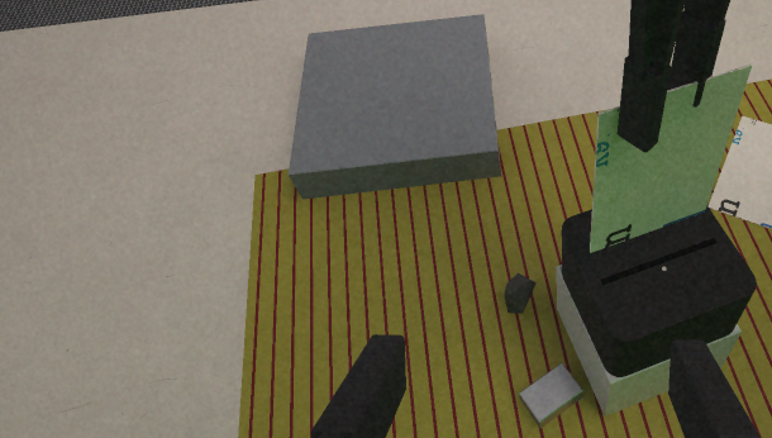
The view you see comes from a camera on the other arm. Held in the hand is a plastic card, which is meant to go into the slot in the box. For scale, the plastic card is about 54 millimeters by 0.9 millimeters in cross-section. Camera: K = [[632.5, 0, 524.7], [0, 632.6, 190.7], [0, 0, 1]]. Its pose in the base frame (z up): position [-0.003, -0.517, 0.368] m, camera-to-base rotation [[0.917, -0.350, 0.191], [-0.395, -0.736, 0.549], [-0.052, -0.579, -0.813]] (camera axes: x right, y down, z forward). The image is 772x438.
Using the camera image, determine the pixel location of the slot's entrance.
(659, 261)
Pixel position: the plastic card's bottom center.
(648, 231)
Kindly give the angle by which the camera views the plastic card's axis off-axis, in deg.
32.5 degrees
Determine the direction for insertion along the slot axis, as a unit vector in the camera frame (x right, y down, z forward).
[0.05, 0.58, 0.81]
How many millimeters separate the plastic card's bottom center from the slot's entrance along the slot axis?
16.1 mm
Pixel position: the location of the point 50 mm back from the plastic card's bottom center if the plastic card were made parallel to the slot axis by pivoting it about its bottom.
(662, 158)
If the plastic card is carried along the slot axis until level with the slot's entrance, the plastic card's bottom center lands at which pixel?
(644, 250)
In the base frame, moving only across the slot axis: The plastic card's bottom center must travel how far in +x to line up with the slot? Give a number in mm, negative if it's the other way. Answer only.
+3.5
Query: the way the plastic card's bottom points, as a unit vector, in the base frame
[0.00, 0.00, -1.00]
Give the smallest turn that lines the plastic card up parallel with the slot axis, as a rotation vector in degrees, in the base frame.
[0, 0, 0]
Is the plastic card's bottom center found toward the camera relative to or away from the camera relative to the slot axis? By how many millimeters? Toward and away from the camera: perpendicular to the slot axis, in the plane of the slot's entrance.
away, 3.4 mm
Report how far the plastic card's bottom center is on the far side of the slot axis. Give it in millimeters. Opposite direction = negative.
+3.4
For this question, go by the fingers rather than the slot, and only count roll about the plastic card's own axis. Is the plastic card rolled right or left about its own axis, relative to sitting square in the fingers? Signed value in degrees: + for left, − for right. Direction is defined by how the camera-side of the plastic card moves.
+24.7
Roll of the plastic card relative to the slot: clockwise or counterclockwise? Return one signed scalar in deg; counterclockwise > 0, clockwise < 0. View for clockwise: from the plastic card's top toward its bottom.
-0.1
